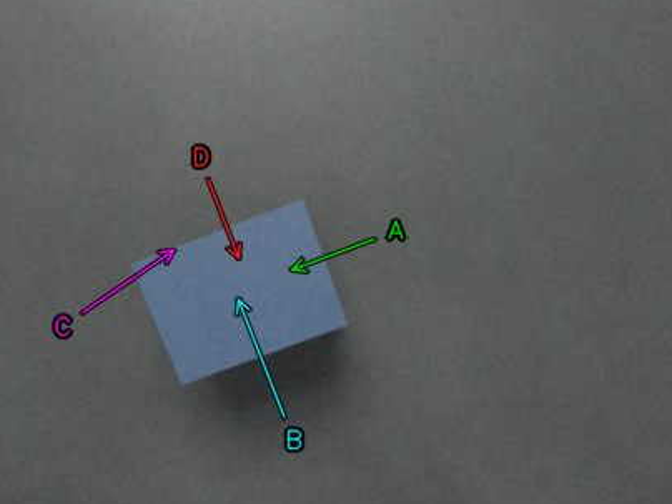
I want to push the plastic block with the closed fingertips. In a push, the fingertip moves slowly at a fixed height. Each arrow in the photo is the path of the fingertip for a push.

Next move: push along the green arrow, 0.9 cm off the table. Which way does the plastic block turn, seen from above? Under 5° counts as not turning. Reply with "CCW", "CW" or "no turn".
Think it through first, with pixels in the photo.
The push goes from (374, 239) to (292, 269).
In the photo, it goes mostly left.
The center of mass is at (247, 288). Projected to the push's height, it's at (250, 284).
The push's line passes through the center of mass.
Pushing left, through the center of mass, slides it with almost no turn.
Answer: no turn
